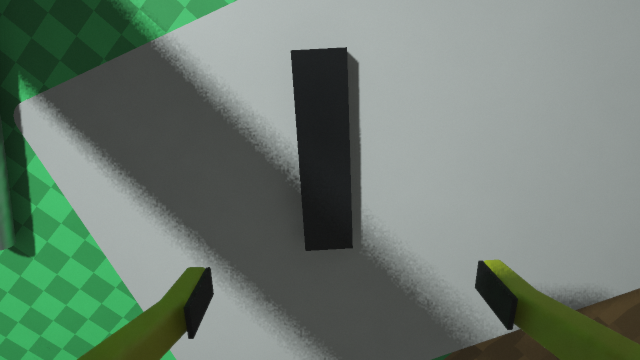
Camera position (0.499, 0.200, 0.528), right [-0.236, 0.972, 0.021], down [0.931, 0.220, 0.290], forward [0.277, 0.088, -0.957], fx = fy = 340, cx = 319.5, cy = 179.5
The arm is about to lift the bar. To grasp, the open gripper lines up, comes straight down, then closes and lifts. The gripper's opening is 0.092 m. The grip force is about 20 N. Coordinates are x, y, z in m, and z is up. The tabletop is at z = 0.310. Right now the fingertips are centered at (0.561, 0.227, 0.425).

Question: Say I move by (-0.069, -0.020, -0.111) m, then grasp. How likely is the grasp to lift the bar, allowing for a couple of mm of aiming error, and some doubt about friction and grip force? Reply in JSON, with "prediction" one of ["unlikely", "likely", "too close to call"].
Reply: {"prediction": "likely"}

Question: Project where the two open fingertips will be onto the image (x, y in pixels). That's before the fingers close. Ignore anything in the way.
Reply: (248, 69) and (402, 67)

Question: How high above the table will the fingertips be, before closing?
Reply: 0.004 m

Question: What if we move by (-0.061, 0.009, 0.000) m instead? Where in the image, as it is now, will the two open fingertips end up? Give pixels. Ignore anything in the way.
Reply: (272, 111) and (576, 106)

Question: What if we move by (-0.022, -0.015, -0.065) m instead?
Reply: (226, 165) and (406, 161)

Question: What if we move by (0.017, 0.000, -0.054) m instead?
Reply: (237, 248) and (416, 244)

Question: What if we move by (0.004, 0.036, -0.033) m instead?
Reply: (311, 262) and (513, 257)

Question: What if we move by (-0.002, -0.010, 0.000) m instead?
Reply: (184, 269) and (451, 263)

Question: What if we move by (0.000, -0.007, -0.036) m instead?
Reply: (219, 231) and (424, 226)
